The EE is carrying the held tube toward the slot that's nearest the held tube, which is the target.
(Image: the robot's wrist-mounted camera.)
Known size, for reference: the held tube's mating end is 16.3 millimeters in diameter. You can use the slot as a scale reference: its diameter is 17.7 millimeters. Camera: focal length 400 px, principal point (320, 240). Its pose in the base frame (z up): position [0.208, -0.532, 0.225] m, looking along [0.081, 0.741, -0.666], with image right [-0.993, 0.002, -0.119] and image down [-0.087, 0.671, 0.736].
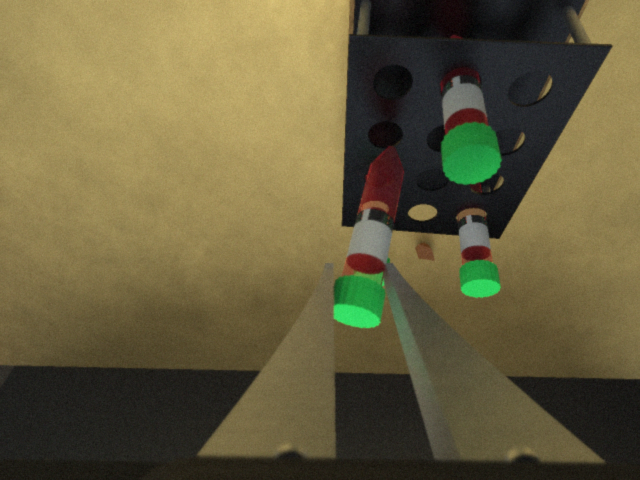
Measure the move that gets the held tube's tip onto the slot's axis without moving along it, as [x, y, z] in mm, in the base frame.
[3.2, 0.6, -0.1]
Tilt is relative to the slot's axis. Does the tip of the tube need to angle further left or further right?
Further left
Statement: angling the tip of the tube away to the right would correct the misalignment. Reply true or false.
false
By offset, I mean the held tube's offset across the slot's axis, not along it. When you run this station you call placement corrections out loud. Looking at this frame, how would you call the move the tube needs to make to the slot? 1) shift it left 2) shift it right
1
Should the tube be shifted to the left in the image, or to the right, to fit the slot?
It should be shifted to the left.
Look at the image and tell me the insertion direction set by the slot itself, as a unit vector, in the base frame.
[0.00, -0.12, -0.99]
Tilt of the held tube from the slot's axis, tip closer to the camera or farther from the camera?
closer
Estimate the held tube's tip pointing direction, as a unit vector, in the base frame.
[-0.14, -0.17, -0.98]
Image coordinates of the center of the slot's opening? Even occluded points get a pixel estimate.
(385, 135)
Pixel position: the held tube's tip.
(391, 148)
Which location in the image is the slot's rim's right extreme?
(402, 135)
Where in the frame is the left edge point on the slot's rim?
(367, 135)
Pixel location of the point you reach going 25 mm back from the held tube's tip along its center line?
(382, 187)
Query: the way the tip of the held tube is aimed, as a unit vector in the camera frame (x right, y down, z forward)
[0.25, -0.82, 0.52]
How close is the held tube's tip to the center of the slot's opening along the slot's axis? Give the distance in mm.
10.6 mm
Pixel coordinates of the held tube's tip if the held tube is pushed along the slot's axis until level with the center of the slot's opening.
(391, 134)
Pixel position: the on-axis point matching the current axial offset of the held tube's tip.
(384, 149)
